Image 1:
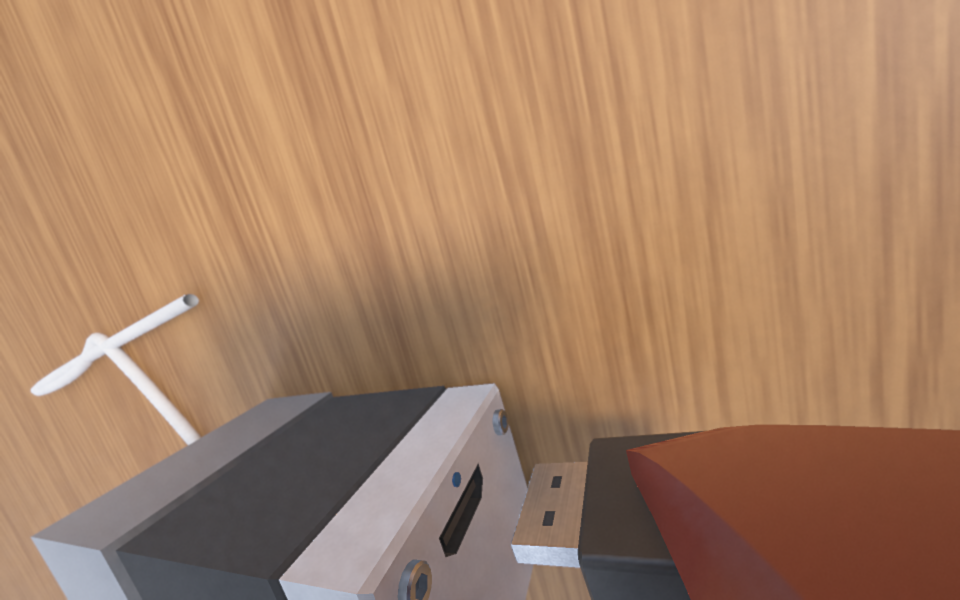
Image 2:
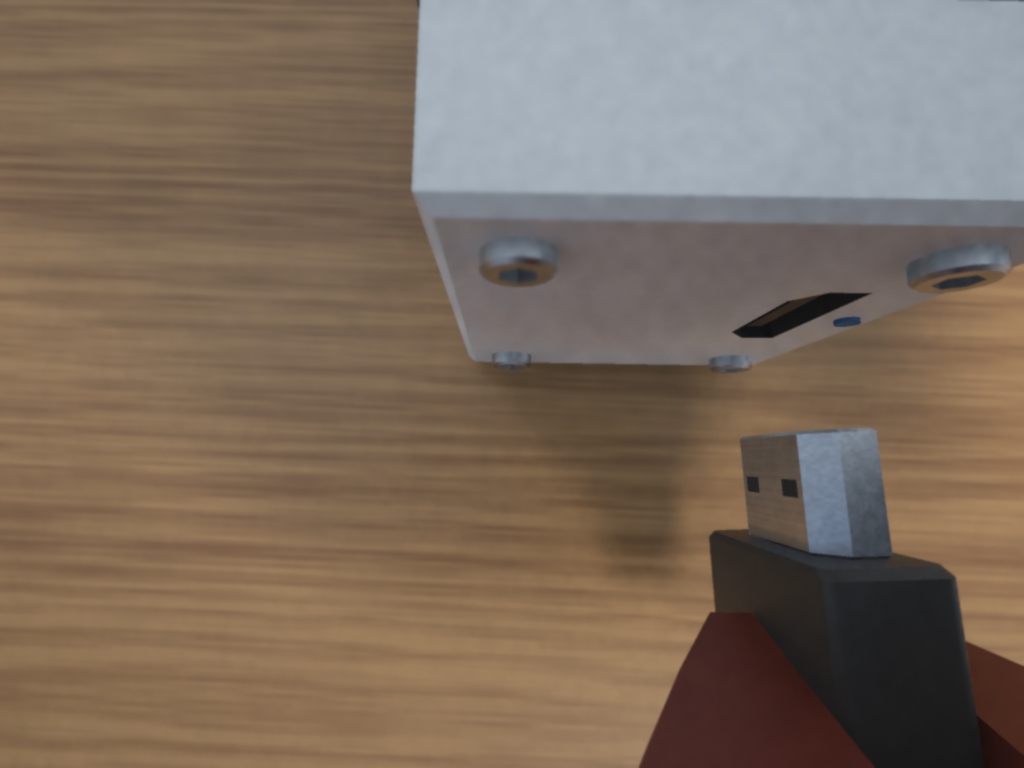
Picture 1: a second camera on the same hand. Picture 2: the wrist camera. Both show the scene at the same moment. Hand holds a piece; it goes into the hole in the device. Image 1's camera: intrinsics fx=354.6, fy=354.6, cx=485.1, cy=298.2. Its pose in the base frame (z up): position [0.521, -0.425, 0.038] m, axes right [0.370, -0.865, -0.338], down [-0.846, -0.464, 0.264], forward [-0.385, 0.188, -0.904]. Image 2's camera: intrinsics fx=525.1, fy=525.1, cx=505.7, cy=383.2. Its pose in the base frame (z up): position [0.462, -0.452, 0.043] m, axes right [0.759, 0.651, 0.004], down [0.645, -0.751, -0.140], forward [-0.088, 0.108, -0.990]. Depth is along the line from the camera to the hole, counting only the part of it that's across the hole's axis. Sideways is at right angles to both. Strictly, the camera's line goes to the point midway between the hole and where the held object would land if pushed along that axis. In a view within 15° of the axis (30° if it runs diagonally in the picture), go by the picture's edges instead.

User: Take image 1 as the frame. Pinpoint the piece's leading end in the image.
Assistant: [528, 512]
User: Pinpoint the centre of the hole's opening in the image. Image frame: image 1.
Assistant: [465, 509]
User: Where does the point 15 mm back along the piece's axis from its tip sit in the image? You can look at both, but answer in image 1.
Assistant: [642, 514]
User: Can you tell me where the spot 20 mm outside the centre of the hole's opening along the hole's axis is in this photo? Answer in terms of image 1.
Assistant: [602, 517]
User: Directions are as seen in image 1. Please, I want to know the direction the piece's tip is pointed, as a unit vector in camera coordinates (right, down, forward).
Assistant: [-0.89, 0.23, 0.40]
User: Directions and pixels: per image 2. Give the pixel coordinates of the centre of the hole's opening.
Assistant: [785, 318]
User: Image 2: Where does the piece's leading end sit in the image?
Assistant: [791, 433]
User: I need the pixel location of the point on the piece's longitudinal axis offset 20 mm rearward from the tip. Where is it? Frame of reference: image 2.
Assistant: [819, 689]
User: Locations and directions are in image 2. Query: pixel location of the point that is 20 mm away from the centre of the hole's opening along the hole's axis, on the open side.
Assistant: [799, 558]
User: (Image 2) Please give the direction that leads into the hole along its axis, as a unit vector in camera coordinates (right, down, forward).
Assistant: [0.01, -0.99, 0.14]
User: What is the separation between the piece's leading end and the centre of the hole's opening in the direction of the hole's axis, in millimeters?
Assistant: 9.9 mm
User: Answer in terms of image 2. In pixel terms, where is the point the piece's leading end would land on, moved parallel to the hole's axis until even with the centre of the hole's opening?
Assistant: [784, 319]
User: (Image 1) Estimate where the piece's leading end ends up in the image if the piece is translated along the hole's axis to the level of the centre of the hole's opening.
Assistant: [465, 509]
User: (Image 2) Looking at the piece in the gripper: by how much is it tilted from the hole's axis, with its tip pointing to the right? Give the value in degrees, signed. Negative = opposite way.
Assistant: -2
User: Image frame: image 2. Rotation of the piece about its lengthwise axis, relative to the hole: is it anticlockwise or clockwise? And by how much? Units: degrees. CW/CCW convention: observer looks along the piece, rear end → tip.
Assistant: Anticlockwise, 1°
